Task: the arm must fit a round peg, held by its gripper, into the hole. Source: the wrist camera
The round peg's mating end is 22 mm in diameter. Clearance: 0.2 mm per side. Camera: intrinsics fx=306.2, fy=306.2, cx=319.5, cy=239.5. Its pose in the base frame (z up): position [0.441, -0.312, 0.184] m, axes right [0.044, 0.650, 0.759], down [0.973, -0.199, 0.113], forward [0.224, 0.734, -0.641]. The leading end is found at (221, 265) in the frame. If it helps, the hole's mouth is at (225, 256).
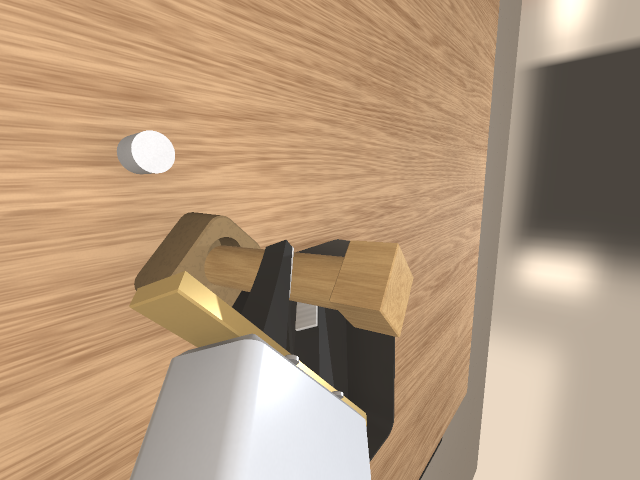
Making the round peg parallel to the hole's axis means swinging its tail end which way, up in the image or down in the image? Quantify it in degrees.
5.4° down

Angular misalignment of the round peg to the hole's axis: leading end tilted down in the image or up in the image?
down

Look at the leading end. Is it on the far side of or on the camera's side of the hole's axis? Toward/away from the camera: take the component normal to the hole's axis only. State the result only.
camera's side

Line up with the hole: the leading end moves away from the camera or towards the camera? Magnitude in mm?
3 mm away

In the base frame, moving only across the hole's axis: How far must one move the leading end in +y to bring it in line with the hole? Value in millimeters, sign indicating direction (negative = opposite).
+5

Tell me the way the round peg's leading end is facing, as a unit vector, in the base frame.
[0.03, -0.14, -0.99]

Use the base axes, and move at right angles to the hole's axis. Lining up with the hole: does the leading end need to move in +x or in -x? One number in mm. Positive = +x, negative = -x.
-3

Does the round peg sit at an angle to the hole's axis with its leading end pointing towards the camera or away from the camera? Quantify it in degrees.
6.2° towards

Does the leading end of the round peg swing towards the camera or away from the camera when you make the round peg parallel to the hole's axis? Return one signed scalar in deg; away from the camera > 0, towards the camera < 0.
+6.2

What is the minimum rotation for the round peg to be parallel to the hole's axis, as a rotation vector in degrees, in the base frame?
[8, 2, 0]
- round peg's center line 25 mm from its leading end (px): (254, 270)
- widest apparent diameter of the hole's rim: 40 px
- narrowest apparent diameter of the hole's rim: 34 px
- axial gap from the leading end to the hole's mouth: 3 mm
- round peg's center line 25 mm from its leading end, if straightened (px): (249, 273)
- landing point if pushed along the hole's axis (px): (218, 264)
